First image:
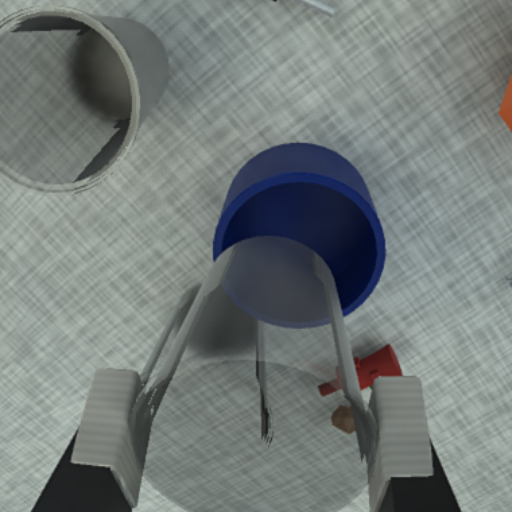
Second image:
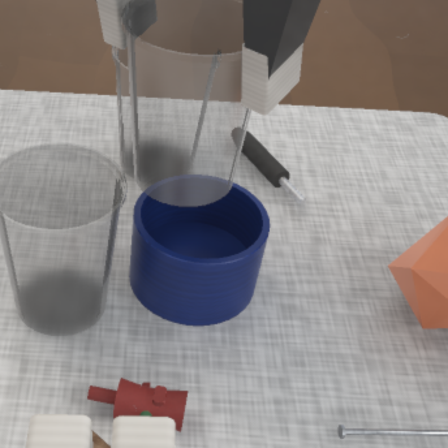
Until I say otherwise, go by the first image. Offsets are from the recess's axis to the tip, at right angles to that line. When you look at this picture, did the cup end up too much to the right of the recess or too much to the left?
left
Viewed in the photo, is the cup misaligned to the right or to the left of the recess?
Left
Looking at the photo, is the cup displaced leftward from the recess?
Yes
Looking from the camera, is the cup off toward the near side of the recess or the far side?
Far side
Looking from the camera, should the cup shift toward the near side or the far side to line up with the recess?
Near side
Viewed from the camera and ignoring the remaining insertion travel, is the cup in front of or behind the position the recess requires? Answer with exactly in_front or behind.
behind
